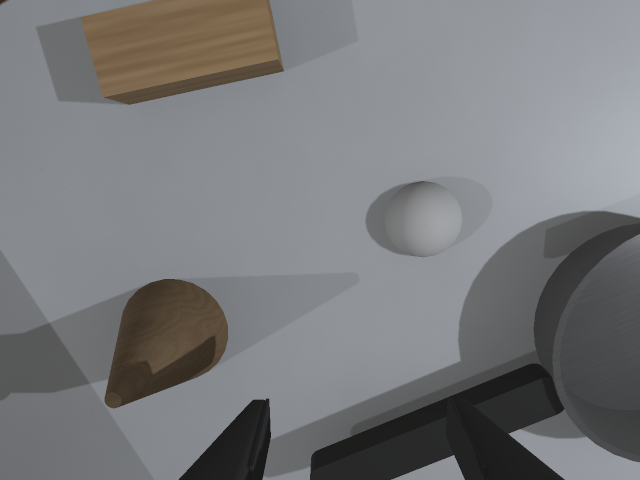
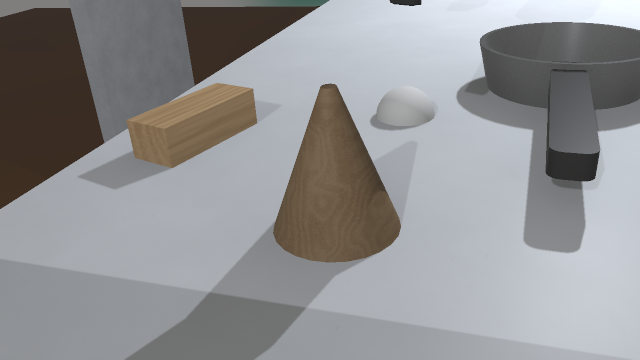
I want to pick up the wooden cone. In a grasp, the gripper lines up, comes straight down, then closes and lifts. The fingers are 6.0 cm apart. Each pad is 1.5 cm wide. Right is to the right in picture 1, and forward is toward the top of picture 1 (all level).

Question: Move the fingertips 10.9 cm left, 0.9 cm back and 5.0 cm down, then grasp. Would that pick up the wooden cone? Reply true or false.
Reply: true

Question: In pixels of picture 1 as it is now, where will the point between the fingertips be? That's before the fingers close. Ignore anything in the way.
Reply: [115, 367]

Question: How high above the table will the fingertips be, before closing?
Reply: 4.2 cm
